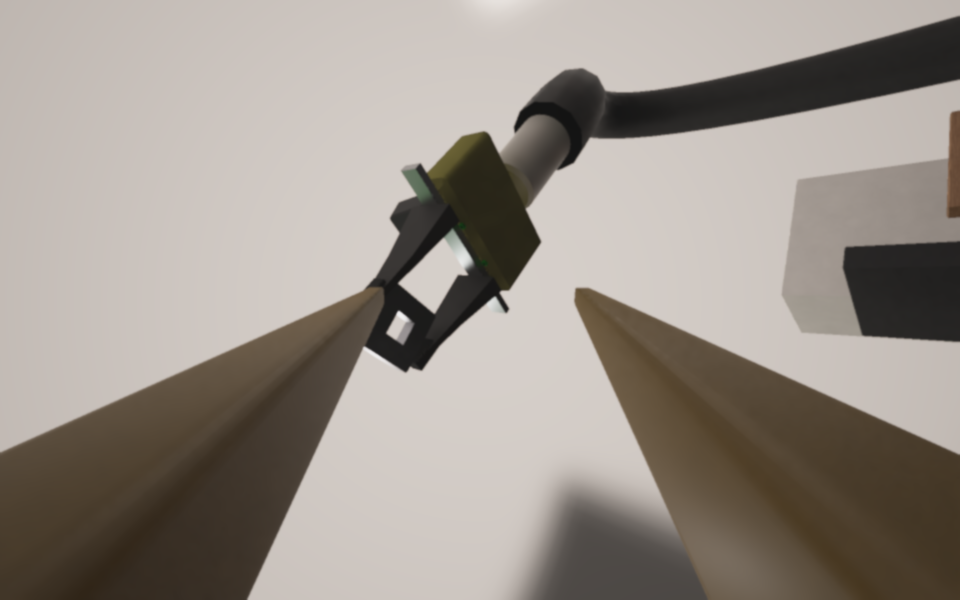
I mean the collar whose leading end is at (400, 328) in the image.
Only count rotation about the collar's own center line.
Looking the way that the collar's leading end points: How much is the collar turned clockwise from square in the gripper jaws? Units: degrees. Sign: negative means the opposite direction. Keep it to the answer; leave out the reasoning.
12
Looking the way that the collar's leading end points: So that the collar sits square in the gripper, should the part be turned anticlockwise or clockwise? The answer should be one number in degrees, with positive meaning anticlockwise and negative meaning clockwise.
12
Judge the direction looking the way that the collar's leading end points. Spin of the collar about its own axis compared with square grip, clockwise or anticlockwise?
Clockwise
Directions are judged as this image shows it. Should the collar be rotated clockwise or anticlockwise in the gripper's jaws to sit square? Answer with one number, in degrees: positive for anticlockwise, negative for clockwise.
-12
